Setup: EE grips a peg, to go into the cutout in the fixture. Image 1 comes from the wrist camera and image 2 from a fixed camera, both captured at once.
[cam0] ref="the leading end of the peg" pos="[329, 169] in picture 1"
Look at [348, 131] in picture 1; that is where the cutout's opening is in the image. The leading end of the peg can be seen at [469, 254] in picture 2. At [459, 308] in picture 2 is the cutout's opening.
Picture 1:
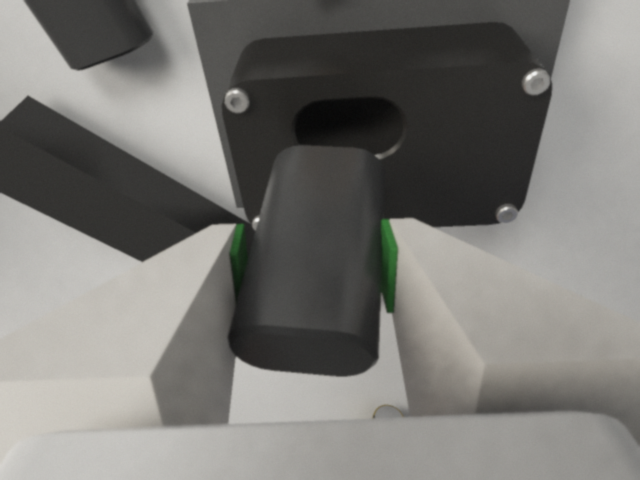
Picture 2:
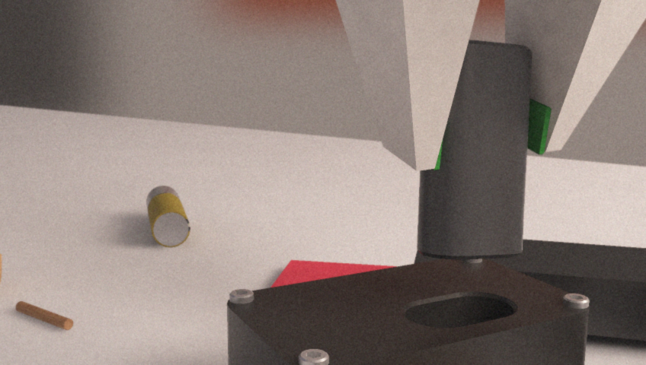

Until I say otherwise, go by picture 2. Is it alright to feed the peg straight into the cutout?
No. Tilt the peg's rear end 8.3° toward the camera, pivoting on its tip. Roll it 3.5° counterclockwise, as seen from its rear end. Shift the peg 2.0 mm left and 7.0 mm toward the camera. Then guide it straight in.
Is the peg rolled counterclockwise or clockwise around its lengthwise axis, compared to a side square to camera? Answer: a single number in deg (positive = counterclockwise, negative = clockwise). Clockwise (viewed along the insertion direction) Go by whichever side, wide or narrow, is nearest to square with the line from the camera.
+35.8
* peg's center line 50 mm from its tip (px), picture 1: [306, 320]
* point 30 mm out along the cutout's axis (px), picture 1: [350, 190]
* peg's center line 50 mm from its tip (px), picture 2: [477, 76]
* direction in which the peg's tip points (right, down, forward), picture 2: [-0.03, 1.00, 0.06]
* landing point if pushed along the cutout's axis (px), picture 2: [467, 300]
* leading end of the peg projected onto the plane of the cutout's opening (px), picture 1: [329, 144]
